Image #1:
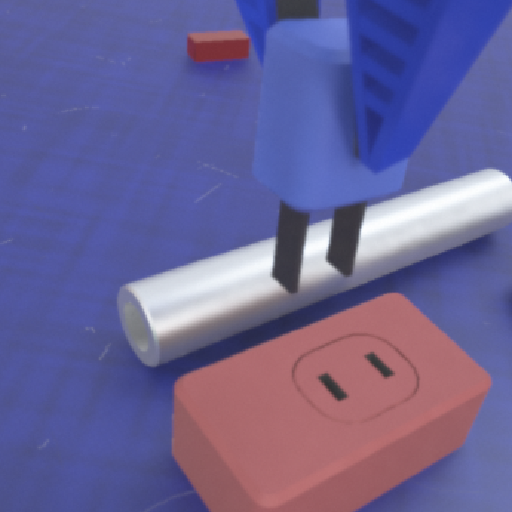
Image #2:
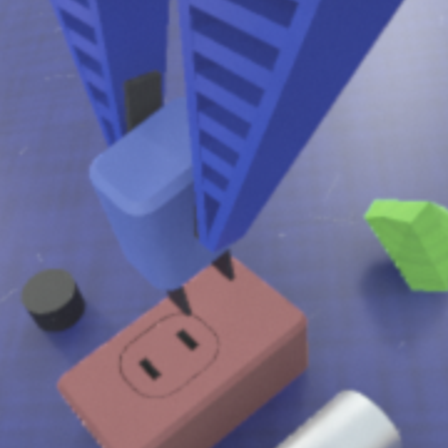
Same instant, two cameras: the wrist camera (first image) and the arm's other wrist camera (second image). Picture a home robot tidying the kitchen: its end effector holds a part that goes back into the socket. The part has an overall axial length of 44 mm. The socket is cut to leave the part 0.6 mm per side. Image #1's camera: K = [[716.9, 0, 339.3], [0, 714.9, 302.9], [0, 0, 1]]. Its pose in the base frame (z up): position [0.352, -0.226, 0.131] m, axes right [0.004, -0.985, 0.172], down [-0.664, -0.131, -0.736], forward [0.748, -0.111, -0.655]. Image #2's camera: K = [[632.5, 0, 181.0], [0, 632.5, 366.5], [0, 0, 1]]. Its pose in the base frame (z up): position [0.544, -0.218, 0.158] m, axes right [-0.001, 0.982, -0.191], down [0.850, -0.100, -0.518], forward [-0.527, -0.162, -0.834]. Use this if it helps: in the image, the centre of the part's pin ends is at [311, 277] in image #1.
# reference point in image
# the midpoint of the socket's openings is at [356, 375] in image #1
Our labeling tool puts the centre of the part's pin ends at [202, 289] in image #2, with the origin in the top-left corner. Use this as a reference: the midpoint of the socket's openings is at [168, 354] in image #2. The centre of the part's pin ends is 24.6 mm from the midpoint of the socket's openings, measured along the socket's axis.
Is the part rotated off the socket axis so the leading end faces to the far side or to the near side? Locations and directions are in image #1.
Near side
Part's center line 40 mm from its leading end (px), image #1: [348, 61]
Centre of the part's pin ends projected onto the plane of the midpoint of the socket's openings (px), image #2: [218, 349]
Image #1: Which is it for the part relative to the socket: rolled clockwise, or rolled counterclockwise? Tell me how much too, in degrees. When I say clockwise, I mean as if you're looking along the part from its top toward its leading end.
0 degrees
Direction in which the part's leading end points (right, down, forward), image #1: [-0.16, 0.81, 0.56]
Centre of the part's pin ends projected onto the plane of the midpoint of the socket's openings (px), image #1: [294, 367]
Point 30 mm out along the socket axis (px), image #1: [387, 265]
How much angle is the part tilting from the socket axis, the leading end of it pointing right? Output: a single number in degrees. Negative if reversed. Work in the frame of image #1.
1
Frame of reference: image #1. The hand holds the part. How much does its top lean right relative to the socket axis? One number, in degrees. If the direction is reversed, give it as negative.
-1
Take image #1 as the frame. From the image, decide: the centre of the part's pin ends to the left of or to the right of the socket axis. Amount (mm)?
Left, 12.9 mm
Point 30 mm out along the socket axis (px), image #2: [140, 281]
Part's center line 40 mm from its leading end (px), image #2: [166, 165]
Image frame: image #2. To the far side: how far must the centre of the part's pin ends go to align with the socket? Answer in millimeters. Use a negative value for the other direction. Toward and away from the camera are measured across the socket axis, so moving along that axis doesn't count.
3.3
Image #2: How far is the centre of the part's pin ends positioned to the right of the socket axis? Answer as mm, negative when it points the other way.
12.6
